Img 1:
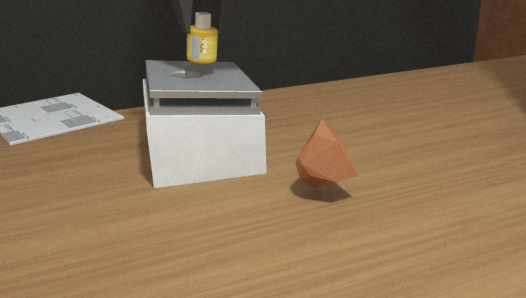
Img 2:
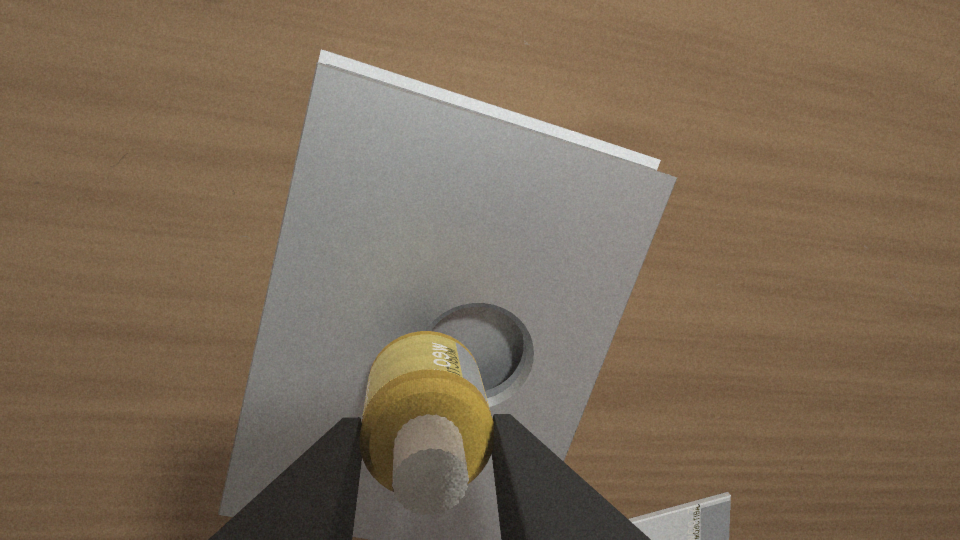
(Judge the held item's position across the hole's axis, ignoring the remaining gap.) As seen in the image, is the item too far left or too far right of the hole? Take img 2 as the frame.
Too far left
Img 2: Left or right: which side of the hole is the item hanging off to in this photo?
left
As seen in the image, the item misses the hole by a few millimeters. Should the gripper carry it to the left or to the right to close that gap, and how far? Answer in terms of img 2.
To the right, 14 mm
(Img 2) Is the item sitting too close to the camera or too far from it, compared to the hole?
Too close
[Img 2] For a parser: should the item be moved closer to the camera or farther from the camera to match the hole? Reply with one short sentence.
It should be moved farther from the camera.
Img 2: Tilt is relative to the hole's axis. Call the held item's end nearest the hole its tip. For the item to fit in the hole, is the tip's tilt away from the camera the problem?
Yes
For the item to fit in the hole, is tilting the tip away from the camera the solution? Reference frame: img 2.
No
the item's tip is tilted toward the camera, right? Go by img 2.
no
